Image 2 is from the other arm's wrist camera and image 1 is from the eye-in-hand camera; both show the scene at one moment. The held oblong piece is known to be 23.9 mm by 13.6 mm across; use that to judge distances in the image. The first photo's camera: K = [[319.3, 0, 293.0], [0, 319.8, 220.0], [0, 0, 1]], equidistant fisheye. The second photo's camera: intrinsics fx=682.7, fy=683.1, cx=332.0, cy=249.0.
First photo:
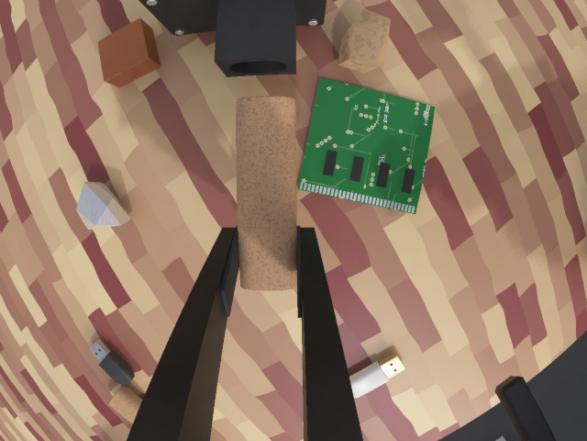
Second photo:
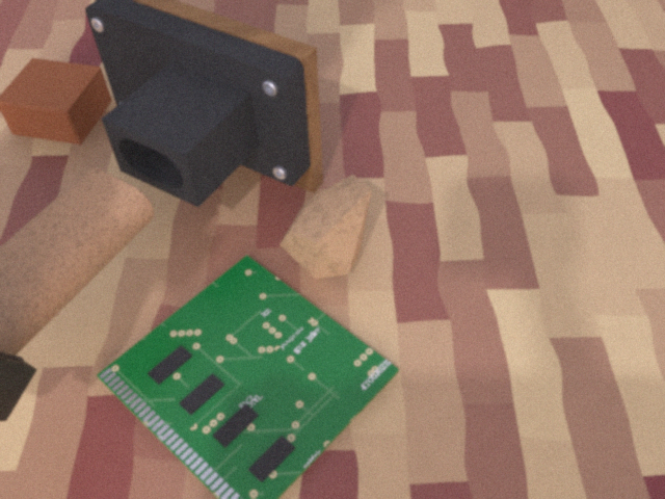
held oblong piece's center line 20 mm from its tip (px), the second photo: [71, 240]
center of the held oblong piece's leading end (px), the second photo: [122, 193]
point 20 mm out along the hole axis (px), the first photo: [256, 112]
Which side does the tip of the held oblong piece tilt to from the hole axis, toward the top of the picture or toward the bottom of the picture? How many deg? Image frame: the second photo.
0°
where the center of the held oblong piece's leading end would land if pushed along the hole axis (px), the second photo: [158, 160]
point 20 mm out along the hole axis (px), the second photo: [104, 206]
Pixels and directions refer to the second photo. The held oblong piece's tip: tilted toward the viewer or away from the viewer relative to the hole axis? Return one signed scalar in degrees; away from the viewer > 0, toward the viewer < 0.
0
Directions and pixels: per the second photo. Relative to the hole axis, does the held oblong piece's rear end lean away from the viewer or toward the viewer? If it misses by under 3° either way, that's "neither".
neither
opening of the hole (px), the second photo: [150, 163]
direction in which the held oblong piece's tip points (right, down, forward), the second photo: [0.51, -0.67, 0.54]
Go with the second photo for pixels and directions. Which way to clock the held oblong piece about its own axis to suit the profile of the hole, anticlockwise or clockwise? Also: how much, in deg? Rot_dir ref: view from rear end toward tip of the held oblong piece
2° anticlockwise
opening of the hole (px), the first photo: [257, 67]
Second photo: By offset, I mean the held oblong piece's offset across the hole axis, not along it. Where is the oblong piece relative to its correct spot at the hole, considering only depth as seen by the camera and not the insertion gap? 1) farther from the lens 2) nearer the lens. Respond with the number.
2
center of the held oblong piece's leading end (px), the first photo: [265, 99]
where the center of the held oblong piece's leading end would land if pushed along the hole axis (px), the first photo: [266, 64]
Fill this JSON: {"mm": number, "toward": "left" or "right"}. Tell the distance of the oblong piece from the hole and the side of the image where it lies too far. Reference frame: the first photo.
{"mm": 3.5, "toward": "right"}
